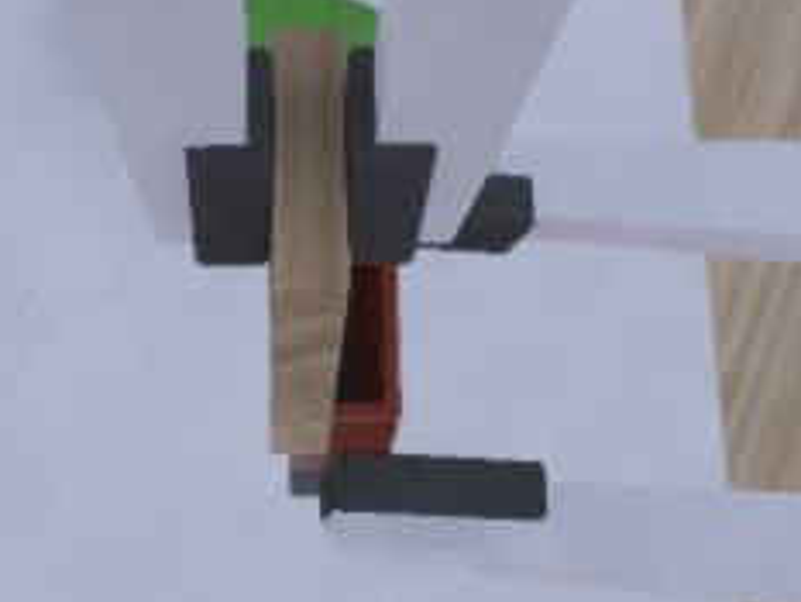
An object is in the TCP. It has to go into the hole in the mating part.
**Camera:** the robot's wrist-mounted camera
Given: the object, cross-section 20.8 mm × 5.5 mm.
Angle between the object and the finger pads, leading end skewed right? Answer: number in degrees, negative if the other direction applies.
0
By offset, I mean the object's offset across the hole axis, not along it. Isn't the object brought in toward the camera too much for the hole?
Yes
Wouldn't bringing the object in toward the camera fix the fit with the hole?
No
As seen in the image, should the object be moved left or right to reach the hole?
Right
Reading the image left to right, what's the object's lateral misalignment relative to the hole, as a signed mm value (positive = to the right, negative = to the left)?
-4.2 mm
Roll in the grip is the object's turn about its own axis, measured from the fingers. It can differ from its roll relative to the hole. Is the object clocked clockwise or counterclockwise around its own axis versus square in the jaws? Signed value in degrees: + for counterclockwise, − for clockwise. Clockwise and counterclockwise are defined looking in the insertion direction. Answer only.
0
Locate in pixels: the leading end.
(297, 351)
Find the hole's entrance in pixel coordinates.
(345, 294)
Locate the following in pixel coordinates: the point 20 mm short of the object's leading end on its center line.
(301, 282)
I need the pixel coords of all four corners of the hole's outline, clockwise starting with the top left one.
(309, 190), (378, 189), (383, 401), (311, 401)
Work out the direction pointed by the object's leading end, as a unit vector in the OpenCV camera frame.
[0.05, 0.27, 0.96]
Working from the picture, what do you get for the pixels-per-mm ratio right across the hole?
10.1
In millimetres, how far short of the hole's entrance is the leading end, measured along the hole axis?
0.4 mm
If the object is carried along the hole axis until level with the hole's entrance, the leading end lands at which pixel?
(297, 352)
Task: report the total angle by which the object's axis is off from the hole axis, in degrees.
0
